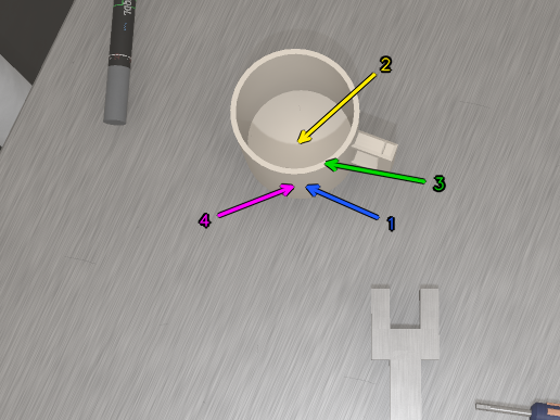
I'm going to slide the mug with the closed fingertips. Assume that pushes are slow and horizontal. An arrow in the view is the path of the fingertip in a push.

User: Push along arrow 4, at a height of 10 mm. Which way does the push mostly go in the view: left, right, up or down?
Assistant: right

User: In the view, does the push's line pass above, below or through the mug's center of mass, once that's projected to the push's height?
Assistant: Below it

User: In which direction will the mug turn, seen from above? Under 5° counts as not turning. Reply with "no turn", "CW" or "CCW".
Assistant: CCW
